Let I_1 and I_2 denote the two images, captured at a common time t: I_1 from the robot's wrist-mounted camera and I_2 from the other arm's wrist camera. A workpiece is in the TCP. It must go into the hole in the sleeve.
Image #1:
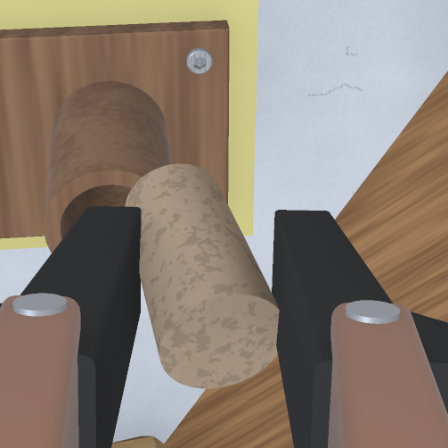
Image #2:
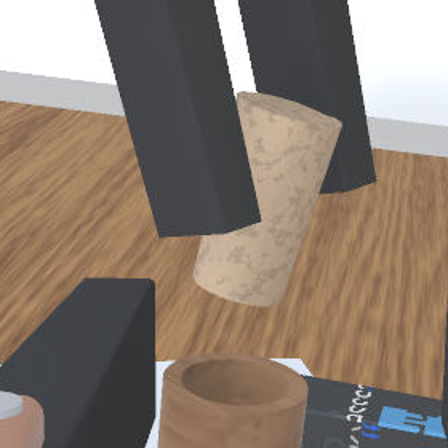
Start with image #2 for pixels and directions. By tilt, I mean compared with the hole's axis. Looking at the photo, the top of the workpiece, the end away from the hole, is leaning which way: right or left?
right

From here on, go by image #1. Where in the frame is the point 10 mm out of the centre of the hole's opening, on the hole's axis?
(112, 265)

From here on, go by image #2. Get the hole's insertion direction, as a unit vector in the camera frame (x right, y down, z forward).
[-0.10, 0.93, 0.36]

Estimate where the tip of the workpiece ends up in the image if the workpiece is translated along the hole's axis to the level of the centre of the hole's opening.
(231, 345)

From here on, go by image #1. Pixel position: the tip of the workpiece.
(172, 204)

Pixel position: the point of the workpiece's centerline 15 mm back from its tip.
(197, 271)

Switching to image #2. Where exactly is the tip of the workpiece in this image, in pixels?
(237, 287)

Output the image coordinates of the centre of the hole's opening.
(235, 381)

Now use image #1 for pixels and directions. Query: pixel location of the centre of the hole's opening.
(111, 228)

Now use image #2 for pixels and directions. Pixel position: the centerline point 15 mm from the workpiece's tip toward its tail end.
(264, 196)

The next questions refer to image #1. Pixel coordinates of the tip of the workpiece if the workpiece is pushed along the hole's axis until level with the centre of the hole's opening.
(169, 170)

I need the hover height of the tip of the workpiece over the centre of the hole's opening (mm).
9.6

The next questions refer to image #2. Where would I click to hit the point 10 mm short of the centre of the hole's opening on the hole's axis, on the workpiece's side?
(241, 318)

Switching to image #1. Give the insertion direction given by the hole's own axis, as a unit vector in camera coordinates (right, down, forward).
[-0.08, -0.55, 0.83]

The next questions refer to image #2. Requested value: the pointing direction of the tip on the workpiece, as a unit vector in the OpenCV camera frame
[-0.28, 0.91, 0.30]

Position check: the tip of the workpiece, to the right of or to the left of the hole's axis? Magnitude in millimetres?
1.1 mm left

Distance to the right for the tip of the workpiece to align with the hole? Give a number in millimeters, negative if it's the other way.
+1.1

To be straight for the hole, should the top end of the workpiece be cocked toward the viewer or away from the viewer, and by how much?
Toward the viewer, 3°

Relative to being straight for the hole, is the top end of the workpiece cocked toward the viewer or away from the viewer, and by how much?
Away from the viewer, 3°

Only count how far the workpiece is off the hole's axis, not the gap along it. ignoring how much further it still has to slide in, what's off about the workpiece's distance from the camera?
it's too far

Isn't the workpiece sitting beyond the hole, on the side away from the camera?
Yes
